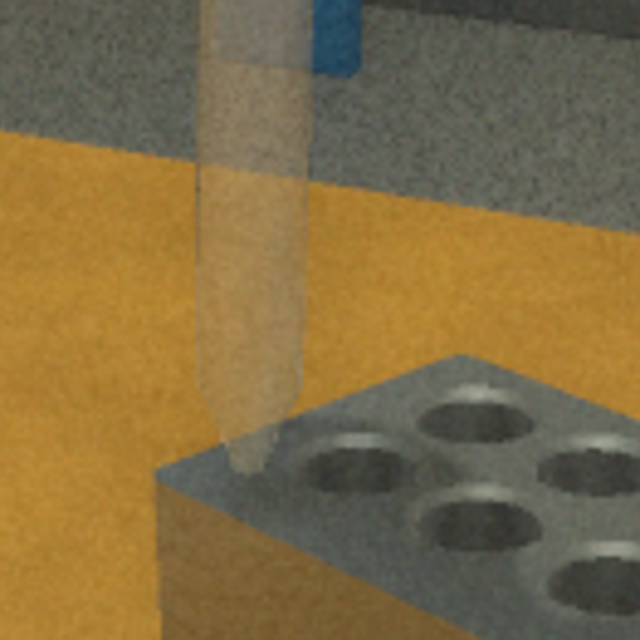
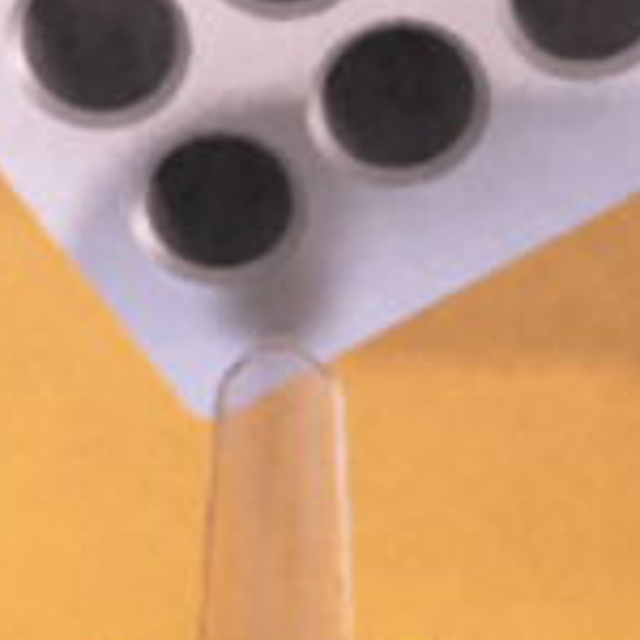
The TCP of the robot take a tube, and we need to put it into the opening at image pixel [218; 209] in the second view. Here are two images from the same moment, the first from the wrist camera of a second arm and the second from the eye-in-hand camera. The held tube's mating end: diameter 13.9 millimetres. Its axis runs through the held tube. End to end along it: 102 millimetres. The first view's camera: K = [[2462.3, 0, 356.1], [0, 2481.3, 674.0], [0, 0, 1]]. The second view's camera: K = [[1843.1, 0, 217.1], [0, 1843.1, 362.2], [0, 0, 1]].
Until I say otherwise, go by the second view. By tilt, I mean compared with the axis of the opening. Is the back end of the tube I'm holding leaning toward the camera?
Yes.
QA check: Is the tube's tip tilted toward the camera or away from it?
The tip is tilted 2.3° away from the camera.
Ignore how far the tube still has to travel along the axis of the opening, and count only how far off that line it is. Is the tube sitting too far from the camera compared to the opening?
Yes
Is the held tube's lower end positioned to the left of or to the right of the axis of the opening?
Right
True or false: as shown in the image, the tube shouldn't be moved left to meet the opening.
False
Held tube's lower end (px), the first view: (248, 469)
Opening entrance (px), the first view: (357, 463)
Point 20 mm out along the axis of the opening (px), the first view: (356, 324)
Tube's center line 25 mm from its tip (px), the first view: (250, 287)
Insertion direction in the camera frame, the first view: [0.00, 0.87, 0.50]
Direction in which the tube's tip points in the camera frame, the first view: [-0.03, 0.88, 0.47]
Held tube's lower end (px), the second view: (279, 349)
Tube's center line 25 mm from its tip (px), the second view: (277, 467)
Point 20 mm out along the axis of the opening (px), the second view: (214, 299)
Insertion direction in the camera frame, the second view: [0.02, -0.53, 0.85]
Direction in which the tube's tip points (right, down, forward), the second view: [0.04, -0.49, 0.87]
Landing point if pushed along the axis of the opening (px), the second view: (279, 332)
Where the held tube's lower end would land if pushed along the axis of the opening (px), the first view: (249, 494)
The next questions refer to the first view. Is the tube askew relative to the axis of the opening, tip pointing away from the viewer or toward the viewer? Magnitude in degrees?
1.4° toward
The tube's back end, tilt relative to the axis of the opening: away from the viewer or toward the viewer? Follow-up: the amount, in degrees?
1.4° away
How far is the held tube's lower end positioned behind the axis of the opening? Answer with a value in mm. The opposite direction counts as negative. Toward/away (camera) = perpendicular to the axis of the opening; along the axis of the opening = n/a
-9
